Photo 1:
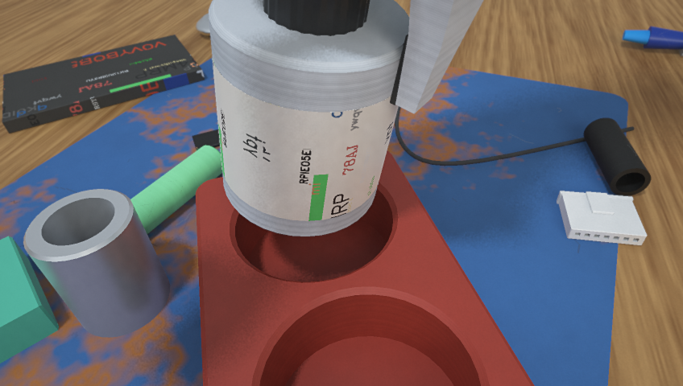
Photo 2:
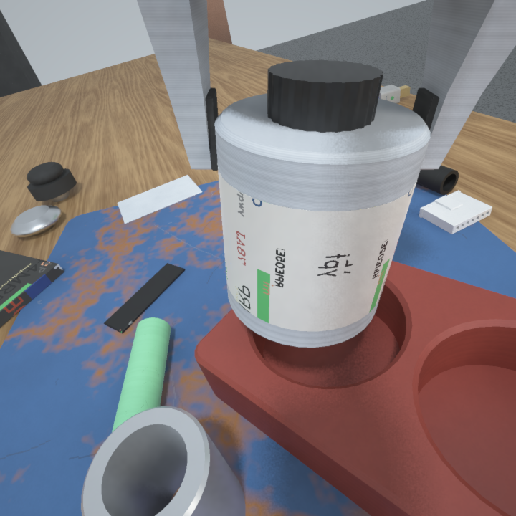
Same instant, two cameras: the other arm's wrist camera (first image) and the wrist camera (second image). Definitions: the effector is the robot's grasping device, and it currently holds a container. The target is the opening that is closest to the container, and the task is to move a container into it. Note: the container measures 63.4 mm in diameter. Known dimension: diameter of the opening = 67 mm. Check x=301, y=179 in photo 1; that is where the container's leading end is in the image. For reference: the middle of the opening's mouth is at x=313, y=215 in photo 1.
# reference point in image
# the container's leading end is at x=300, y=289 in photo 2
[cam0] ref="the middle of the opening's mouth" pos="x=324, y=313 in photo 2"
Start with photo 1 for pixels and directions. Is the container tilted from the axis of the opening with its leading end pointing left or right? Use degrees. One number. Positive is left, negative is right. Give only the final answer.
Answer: 9

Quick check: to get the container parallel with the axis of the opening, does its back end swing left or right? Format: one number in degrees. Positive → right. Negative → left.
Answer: -9

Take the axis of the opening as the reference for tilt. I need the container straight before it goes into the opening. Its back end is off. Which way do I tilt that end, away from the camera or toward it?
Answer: Away from the camera.

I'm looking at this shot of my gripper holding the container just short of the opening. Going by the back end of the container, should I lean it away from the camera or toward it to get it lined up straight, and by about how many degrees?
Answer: Away from the camera, 7°

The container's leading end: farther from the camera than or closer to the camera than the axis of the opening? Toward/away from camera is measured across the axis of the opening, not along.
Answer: farther

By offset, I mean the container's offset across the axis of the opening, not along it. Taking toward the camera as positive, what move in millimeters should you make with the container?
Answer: 9 mm

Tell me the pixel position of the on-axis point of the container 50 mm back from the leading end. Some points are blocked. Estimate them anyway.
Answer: x=310, y=76

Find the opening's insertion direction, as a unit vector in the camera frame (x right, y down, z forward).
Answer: [0.05, 0.76, 0.65]

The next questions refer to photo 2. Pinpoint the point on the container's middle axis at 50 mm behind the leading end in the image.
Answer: x=312, y=184

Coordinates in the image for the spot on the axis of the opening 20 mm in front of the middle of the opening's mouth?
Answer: x=321, y=282

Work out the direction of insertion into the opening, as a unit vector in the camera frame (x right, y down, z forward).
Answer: [0.19, 0.75, 0.63]

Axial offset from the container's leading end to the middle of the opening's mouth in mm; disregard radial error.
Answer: 12 mm

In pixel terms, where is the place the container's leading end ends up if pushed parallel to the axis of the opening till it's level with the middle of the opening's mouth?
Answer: x=303, y=308

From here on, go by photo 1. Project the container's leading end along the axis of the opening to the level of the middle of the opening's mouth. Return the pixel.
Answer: x=304, y=201

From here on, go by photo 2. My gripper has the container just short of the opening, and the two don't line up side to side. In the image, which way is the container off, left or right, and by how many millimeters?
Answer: Left, 9 mm
